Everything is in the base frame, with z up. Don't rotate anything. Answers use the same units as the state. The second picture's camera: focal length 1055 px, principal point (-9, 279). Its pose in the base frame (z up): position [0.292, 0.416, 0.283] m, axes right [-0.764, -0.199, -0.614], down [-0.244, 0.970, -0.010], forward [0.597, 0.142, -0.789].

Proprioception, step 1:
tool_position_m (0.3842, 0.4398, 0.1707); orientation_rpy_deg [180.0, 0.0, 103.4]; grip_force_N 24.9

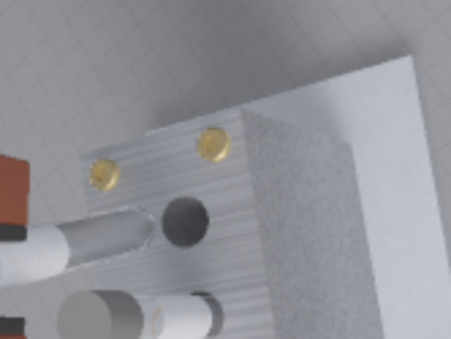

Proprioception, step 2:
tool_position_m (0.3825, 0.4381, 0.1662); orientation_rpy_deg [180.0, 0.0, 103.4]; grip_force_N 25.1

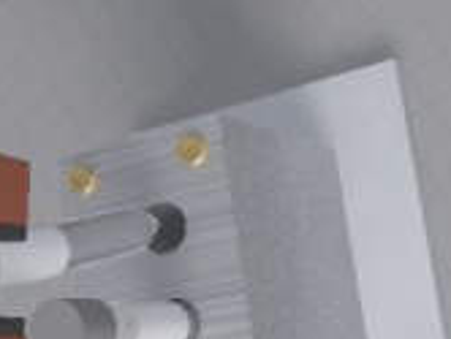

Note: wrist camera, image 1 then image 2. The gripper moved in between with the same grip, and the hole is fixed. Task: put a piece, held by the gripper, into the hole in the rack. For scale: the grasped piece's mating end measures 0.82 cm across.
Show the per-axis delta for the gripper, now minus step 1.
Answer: (-0.0017, -0.0017, -0.0045)
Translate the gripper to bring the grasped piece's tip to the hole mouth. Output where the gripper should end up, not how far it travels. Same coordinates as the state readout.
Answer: (0.3817, 0.4386, 0.1641)
